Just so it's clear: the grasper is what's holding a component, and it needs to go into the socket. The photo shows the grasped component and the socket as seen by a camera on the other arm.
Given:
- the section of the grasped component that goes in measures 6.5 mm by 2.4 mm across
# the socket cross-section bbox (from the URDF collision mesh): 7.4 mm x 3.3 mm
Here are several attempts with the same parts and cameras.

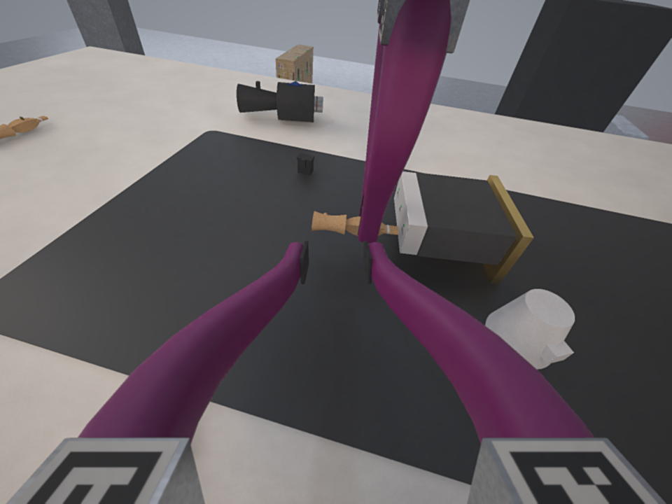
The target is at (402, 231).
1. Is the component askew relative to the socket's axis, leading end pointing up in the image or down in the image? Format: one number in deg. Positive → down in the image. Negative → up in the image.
0

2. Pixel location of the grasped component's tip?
(398, 230)

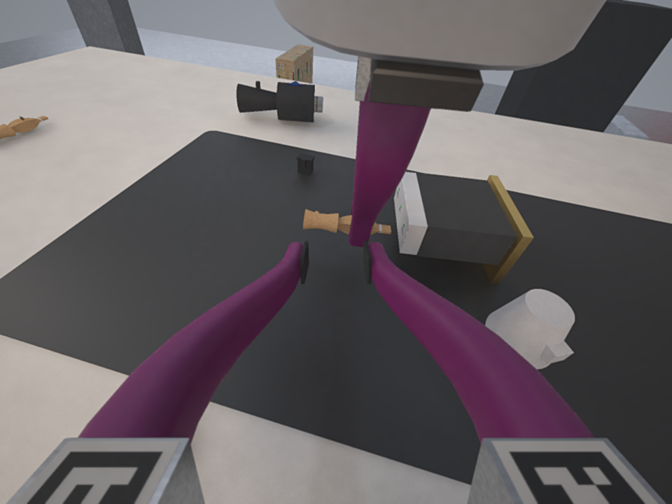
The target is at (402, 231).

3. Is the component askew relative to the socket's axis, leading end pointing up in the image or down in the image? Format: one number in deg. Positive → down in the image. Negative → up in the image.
+1

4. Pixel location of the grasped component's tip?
(390, 229)

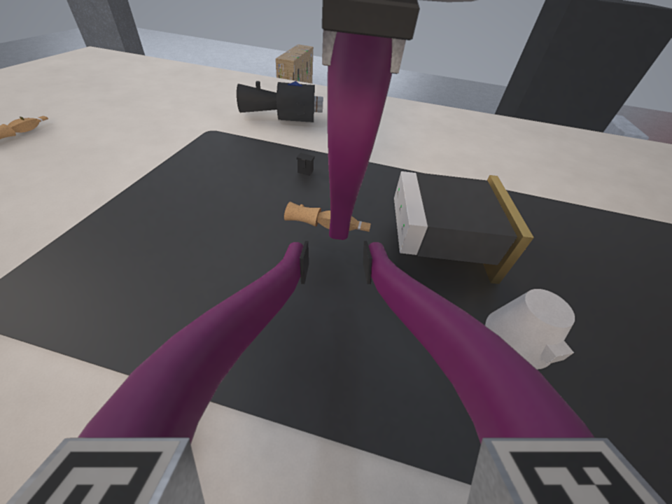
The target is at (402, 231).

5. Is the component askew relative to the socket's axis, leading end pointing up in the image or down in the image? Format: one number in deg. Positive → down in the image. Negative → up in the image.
+5

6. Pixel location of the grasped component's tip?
(369, 227)

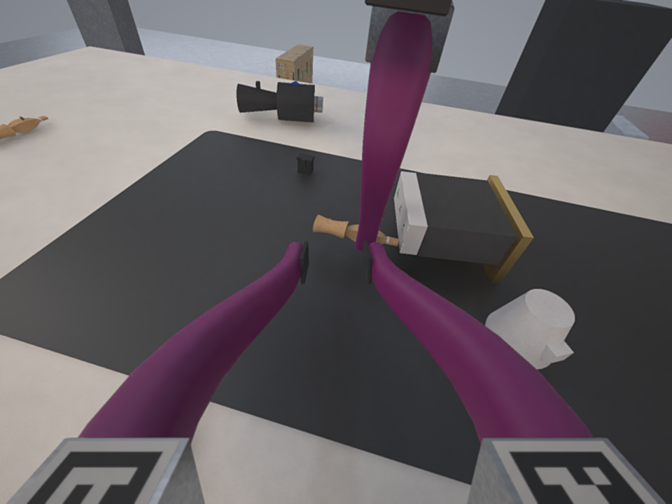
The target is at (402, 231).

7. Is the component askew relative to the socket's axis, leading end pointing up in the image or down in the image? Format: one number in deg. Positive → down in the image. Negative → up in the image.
+7

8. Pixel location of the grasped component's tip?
(398, 242)

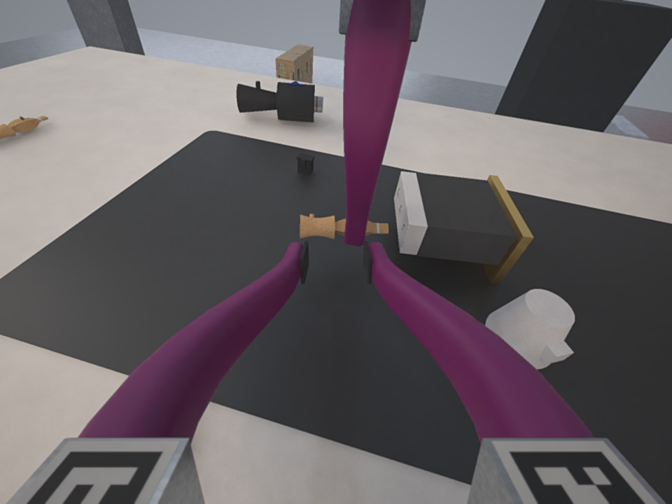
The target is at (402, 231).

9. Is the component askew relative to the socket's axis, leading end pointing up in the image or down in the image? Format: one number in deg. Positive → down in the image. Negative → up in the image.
-5

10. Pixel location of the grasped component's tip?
(387, 228)

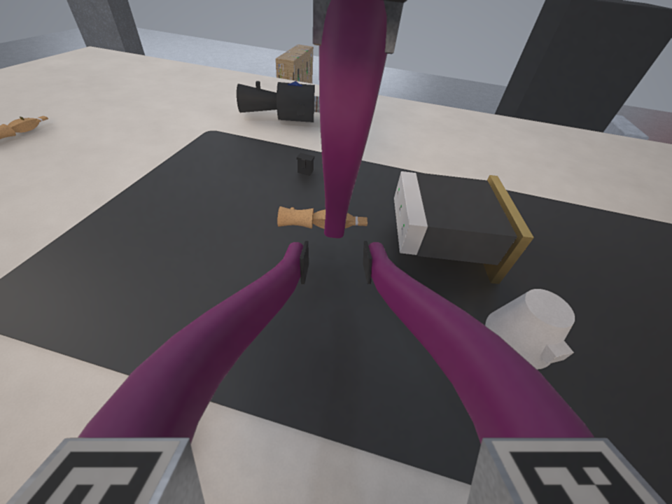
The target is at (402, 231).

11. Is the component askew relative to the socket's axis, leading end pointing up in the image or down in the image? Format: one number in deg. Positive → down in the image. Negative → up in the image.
-3

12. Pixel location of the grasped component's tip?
(366, 221)

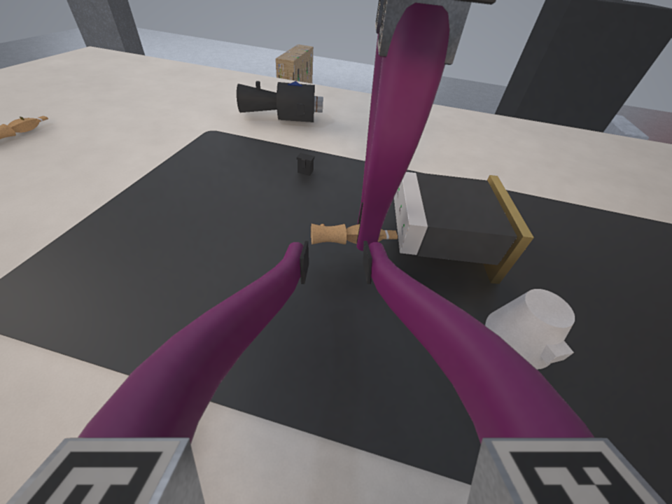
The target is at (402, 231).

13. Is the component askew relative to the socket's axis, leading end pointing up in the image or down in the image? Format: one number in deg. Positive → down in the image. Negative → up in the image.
-6

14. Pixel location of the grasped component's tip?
(396, 234)

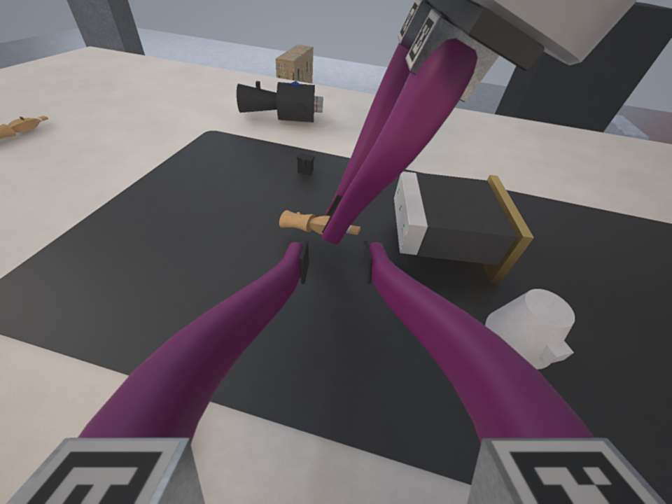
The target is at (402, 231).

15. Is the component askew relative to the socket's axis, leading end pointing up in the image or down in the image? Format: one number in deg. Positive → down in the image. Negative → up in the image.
+2

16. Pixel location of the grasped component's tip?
(359, 230)
